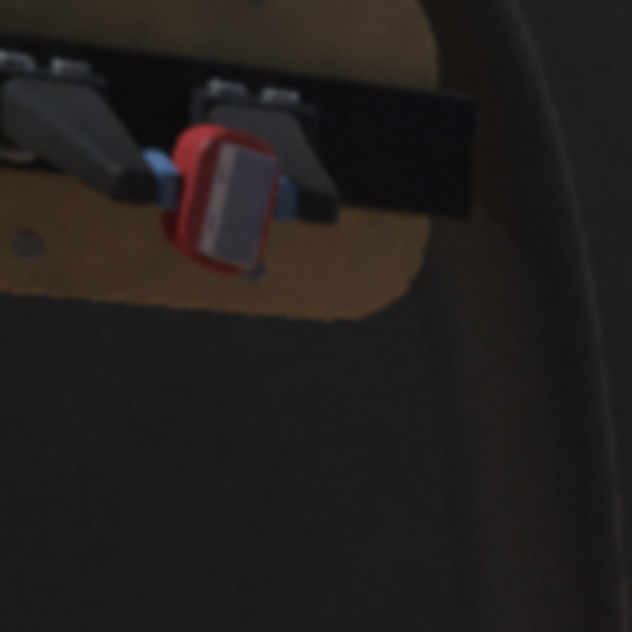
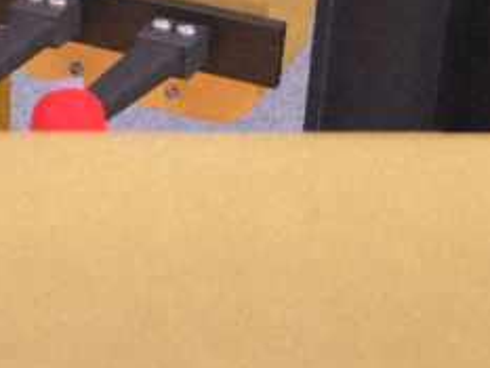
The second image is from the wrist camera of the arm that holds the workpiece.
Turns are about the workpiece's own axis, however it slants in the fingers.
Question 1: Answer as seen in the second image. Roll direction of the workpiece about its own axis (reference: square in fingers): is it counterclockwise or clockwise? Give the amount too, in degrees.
Counterclockwise, 11.6 degrees
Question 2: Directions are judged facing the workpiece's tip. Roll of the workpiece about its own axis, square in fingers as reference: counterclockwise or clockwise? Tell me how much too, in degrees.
Clockwise, 11.6 degrees
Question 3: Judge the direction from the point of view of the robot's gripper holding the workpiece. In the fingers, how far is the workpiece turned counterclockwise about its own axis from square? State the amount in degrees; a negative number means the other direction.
11.6
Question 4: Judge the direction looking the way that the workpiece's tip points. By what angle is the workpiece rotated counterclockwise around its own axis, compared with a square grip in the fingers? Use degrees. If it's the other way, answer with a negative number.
11.6
